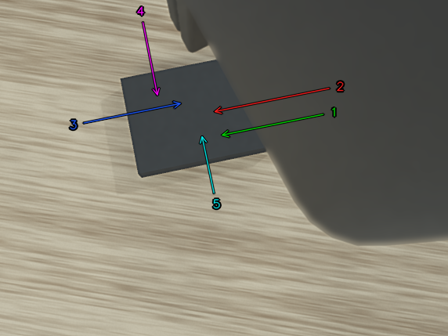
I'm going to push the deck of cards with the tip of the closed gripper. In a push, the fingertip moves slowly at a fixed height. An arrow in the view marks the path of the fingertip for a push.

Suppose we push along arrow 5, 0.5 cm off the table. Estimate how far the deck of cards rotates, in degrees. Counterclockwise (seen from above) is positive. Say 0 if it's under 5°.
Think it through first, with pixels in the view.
The push goes from (213, 193) to (202, 136).
In the view, it goes mostly up.
The center of mass is at (198, 114).
The push's line passes through the center of mass.
Pushing up, through the center of mass, slides it with almost no turn.
Answer: 0
